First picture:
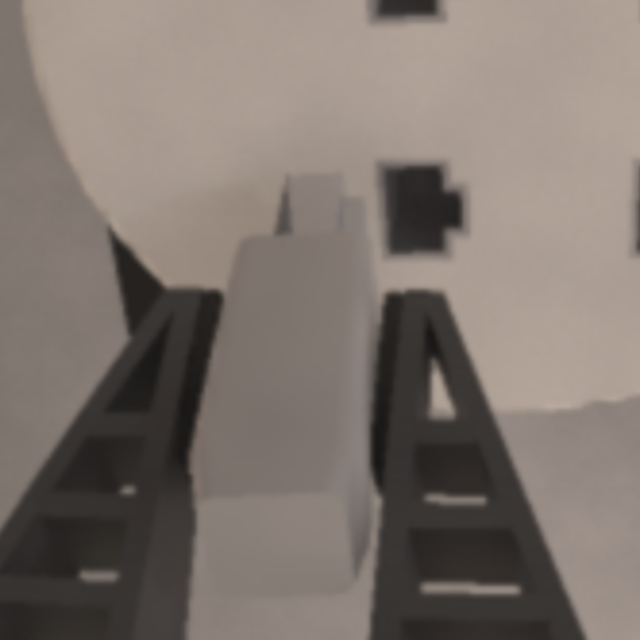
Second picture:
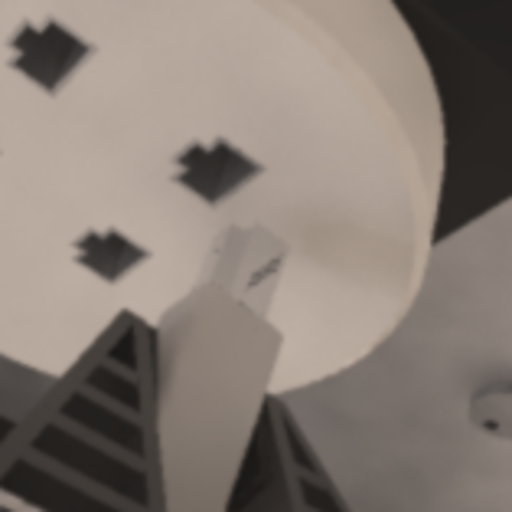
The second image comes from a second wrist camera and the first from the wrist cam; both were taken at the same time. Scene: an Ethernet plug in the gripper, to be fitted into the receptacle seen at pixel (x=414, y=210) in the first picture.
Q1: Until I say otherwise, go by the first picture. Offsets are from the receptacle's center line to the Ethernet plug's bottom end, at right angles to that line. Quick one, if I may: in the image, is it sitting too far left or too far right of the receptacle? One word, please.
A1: left
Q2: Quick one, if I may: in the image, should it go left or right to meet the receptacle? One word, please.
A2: right
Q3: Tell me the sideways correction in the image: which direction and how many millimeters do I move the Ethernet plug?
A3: Right, 11.0 mm
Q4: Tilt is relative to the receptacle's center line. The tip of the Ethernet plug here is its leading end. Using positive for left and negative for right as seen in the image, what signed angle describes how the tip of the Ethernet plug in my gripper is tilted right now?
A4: 2.8°
